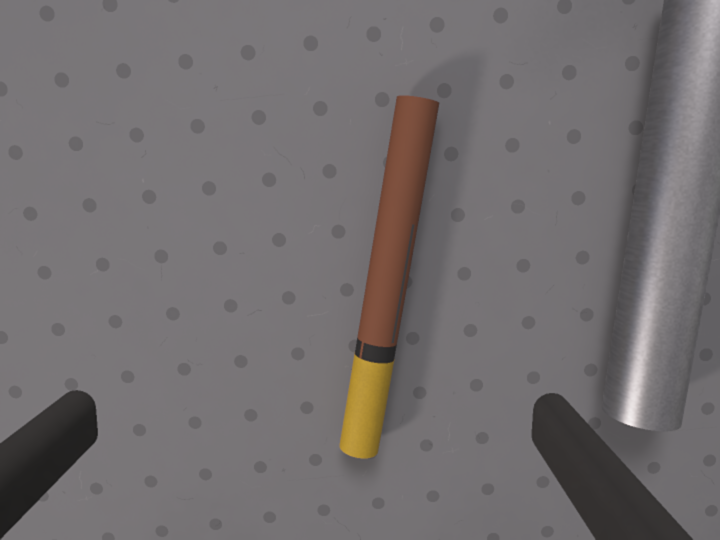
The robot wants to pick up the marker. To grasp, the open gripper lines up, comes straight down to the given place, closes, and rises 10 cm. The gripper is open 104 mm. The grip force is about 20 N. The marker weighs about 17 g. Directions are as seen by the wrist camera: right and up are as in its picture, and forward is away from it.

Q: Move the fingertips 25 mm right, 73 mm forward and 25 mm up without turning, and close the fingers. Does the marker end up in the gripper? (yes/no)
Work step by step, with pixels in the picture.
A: Open fingertips: [256, 299] and [538, 301]
Their height above the table: 21 mm
Way in: clear.
Between the pads: nothing. They close 5 mm short of it.
Answer: no
